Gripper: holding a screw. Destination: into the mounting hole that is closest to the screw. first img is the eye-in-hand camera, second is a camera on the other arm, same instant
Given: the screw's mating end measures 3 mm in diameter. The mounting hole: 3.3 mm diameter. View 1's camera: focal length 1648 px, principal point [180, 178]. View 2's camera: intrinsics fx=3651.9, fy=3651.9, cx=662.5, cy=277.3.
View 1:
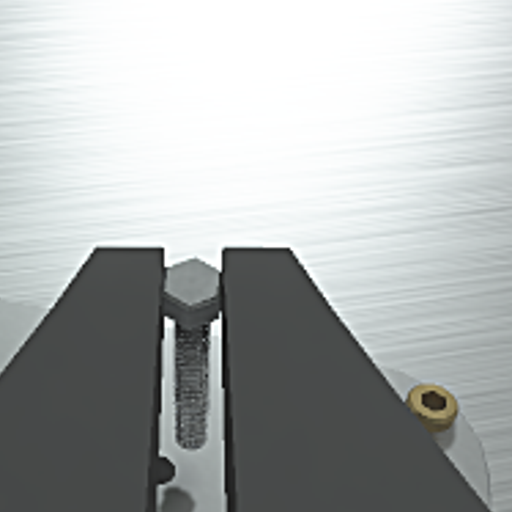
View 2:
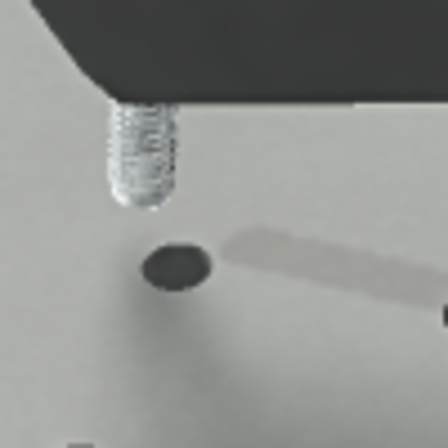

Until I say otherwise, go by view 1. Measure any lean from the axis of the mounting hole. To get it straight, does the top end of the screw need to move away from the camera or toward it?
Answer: Away

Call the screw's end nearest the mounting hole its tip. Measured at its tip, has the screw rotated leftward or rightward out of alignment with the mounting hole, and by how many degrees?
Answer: Rightward, 6.8°

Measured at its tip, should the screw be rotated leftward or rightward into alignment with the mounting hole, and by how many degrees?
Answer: Leftward, 6.8°

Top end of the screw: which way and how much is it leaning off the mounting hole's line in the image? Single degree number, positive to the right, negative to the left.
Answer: -6.8°

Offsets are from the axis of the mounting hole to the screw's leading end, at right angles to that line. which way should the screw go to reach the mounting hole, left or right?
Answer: left

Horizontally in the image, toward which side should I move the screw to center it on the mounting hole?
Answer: The left.

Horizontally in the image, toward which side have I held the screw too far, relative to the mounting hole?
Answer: The right.

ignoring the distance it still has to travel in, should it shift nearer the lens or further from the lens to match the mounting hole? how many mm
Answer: nearer the lens, 2.5 mm

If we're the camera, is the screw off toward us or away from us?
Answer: away from us

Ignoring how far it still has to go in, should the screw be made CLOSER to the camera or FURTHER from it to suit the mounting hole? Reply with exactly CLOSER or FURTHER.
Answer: CLOSER
